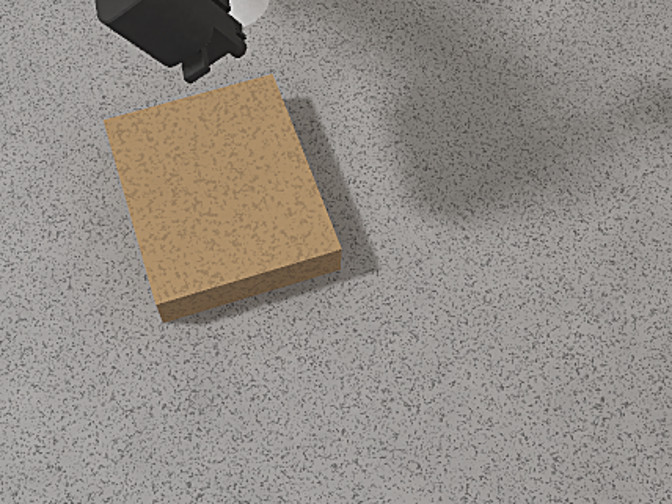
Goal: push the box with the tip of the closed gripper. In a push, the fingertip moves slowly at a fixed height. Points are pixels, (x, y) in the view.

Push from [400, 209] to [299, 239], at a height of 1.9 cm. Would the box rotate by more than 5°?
Yes
